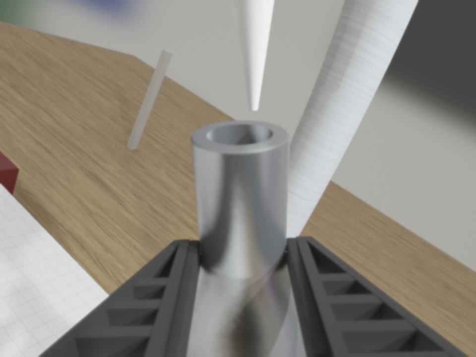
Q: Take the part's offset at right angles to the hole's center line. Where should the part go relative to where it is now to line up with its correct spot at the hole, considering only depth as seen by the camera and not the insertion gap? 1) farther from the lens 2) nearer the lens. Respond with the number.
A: 2
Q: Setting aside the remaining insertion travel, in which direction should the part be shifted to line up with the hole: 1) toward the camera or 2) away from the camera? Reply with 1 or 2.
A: 1
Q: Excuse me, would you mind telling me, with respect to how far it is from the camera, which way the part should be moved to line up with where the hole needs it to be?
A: Nearer the camera
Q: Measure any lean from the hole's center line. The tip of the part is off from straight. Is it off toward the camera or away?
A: away
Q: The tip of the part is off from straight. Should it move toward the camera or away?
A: toward
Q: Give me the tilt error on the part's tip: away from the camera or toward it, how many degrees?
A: Away from the camera, 5.4°
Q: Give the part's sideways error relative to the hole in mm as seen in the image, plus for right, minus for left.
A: +2.9 mm
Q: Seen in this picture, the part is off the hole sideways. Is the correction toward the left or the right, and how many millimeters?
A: Toward the left, 2.9 mm
